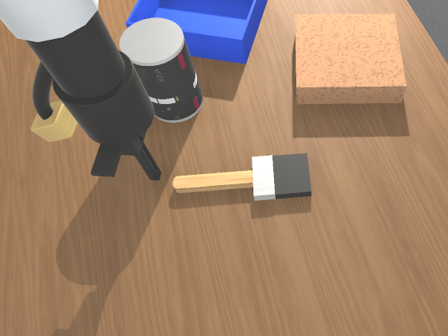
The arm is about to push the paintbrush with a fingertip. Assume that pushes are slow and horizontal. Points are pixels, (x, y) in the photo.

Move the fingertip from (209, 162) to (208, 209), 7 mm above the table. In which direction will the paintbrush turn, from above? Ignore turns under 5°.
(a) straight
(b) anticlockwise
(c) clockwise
b
